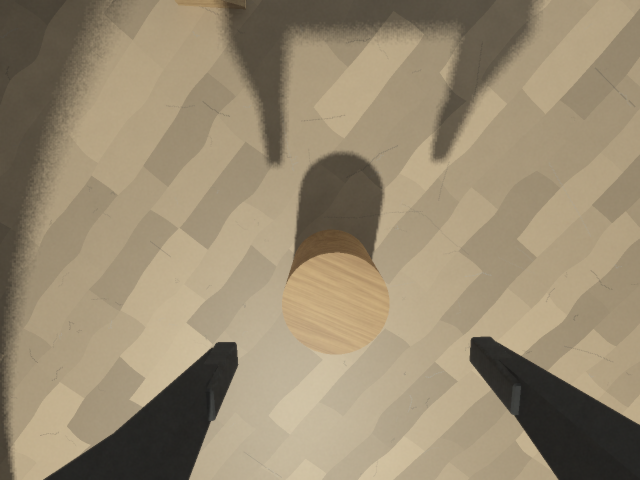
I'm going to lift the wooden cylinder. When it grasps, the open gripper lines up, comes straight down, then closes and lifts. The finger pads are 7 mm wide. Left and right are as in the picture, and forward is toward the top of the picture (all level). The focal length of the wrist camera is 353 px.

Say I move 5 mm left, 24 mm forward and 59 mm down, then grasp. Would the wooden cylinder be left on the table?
Yes.

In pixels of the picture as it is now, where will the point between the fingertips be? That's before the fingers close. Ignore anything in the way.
[332, 247]

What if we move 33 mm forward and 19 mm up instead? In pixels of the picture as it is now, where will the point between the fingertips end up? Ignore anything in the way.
[362, 273]

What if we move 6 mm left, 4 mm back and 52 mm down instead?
[331, 306]

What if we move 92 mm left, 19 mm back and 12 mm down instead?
[113, 380]

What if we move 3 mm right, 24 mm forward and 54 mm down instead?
[349, 250]

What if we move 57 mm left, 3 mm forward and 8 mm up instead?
[177, 355]

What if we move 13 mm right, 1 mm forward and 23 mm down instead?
[381, 321]

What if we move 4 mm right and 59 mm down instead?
[349, 293]

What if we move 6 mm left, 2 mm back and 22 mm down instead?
[333, 329]
